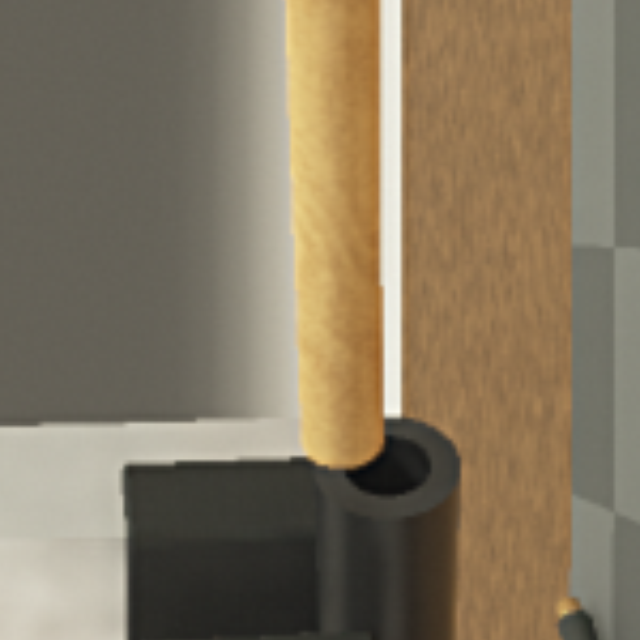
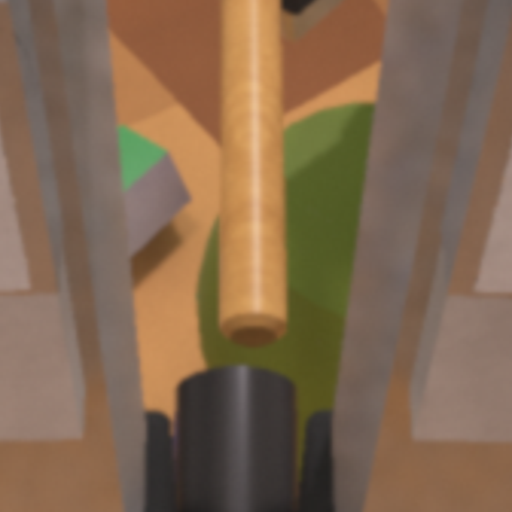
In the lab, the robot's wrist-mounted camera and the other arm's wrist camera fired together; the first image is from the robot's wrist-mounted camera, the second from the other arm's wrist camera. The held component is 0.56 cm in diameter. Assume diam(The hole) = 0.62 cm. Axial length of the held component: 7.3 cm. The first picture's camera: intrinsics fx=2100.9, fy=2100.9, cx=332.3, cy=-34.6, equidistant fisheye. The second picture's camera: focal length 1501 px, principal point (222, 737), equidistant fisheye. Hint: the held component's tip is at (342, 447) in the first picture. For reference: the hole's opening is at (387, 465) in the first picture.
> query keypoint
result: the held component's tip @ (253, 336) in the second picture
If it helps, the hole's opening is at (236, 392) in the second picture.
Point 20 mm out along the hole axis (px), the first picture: (386, 244)
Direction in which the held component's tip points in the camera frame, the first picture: [0.02, 0.86, 0.51]
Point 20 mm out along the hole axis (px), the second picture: (235, 194)
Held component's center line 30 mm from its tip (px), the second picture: (250, 54)
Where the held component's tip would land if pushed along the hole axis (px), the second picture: (254, 375)
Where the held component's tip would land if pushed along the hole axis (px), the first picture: (343, 485)

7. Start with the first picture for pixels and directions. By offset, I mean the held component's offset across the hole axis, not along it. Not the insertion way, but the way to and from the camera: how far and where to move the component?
1.9 mm farther from the camera

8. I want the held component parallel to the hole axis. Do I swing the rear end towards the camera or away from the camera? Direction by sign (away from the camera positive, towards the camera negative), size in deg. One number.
0.0

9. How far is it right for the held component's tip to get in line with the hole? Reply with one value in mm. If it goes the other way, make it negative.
3.1

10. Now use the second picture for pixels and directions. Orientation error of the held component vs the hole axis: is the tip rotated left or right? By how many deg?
0.0°
